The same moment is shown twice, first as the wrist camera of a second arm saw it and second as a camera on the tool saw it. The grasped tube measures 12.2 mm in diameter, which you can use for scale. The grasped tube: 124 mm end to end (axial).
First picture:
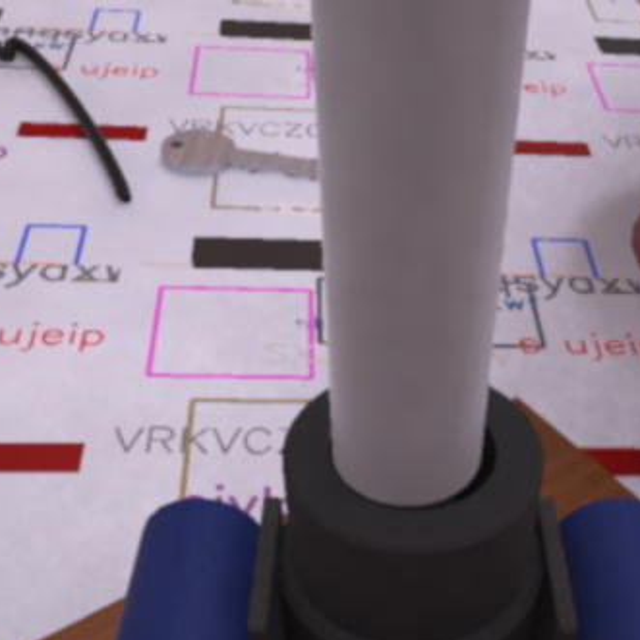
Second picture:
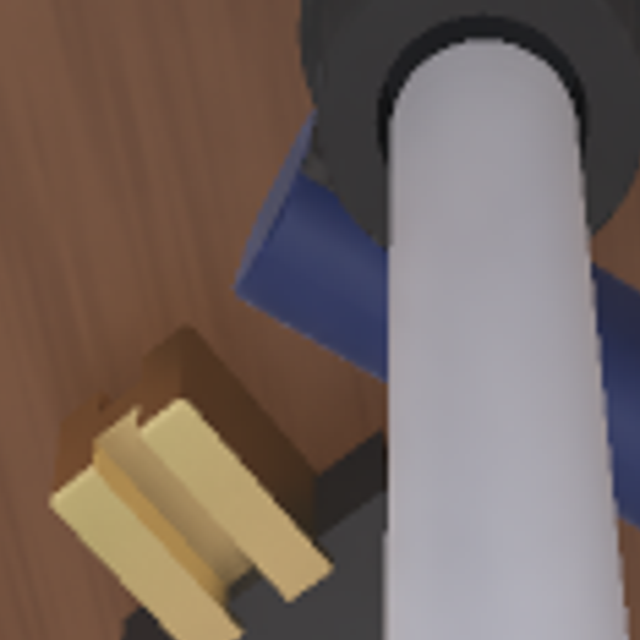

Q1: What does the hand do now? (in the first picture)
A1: It's lined up and straight, so guide it straight in.
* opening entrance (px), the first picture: (413, 448)
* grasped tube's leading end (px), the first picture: (406, 450)
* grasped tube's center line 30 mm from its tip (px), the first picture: (417, 90)
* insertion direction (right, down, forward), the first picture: [0.00, 0.66, 0.75]
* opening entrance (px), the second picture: (482, 123)
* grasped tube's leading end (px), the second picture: (483, 135)
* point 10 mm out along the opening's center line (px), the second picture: (484, 191)
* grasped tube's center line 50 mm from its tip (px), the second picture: (502, 538)
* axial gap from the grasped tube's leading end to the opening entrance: 0.2 mm
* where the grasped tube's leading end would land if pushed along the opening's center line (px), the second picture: (483, 134)
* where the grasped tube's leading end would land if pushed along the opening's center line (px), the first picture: (406, 452)
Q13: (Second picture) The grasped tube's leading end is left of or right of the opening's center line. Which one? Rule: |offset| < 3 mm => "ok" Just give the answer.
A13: ok
